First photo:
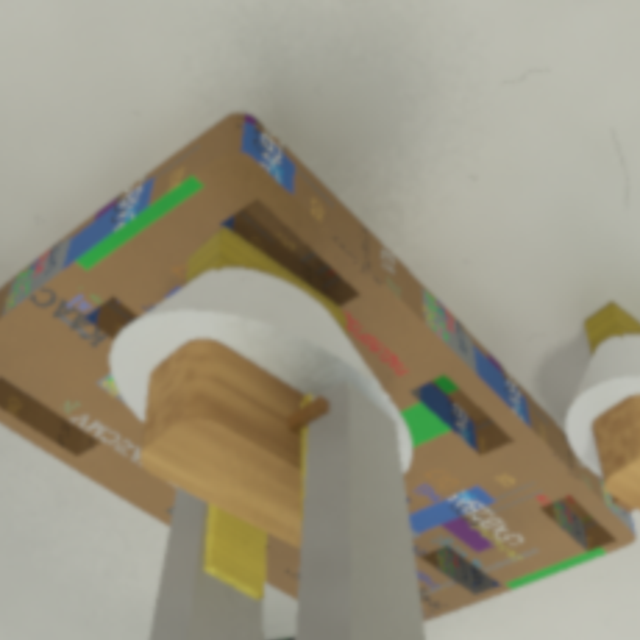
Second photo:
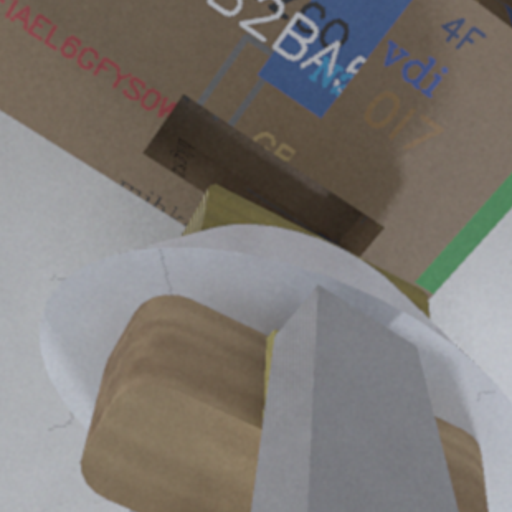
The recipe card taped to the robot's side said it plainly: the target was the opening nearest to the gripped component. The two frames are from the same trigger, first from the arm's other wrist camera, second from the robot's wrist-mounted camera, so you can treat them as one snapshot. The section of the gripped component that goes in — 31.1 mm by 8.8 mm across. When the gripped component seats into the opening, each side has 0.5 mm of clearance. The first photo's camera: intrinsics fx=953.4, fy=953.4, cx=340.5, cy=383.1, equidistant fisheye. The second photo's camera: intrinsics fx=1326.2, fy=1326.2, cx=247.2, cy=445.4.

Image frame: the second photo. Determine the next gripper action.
Roll the gripped component 6° clockwise, as seen from its rear end. Move the gripped component 5.3 mm left and 4.0 mm toward the camera. Then push it straight in.

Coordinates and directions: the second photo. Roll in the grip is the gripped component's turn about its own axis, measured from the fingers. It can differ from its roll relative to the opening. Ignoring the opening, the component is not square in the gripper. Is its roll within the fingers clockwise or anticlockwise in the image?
Anticlockwise

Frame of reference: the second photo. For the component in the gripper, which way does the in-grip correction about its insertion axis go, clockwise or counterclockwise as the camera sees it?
clockwise

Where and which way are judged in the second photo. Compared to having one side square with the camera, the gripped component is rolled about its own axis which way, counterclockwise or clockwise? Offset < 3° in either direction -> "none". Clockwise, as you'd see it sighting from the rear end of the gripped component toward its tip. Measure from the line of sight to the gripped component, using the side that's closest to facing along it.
clockwise
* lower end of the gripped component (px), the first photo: (269, 282)
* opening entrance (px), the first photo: (292, 260)
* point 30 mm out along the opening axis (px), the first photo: (289, 375)
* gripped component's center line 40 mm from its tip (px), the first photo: (269, 454)
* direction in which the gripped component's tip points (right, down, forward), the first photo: [-0.05, -0.74, 0.67]
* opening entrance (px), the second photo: (265, 190)
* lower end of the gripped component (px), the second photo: (304, 263)
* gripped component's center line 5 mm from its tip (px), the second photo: (303, 284)
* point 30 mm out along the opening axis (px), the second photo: (257, 308)
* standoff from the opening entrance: 11.9 mm
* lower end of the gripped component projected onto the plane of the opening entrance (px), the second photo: (304, 219)
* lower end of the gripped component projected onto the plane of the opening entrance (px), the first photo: (271, 239)

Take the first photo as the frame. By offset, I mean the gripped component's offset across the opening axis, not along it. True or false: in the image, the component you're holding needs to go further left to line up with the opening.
False
